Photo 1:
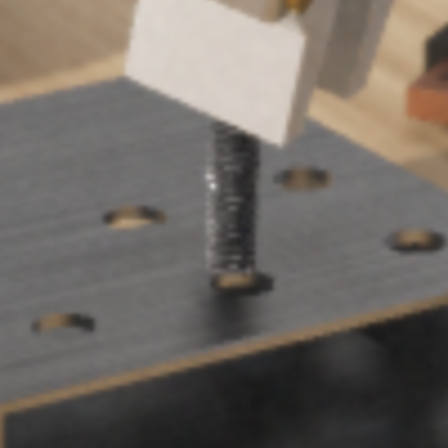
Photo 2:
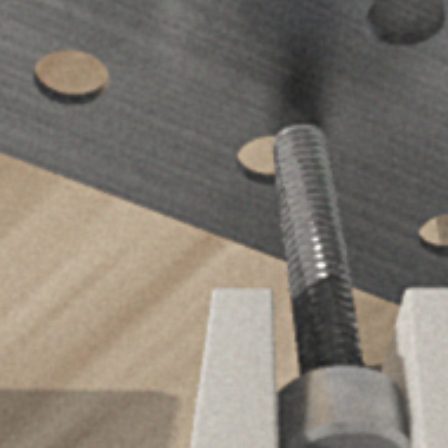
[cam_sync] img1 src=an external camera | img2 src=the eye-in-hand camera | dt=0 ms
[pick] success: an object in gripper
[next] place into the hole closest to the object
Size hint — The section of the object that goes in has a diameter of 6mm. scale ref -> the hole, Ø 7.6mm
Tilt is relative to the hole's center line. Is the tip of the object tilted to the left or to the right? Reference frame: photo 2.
The tip is tilted to the left.
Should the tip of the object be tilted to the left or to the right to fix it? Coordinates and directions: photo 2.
The tip should be tilted to the right.
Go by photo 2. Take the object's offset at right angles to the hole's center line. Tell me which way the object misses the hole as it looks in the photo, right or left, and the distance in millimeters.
Right, 3.0 millimeters
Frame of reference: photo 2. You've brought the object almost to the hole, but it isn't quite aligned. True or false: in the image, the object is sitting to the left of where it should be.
False
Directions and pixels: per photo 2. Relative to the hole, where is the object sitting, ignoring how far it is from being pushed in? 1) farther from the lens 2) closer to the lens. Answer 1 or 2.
2
